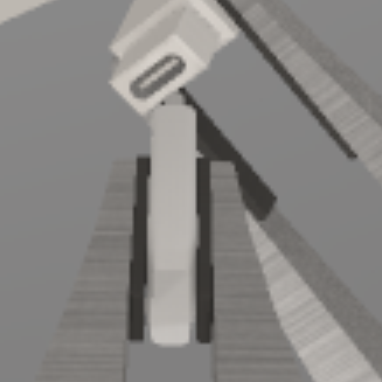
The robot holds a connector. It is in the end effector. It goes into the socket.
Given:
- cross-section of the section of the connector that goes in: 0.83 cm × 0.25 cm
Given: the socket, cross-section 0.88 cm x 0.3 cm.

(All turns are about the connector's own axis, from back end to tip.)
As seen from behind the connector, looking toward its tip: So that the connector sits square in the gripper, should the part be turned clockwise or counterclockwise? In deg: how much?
0 degrees
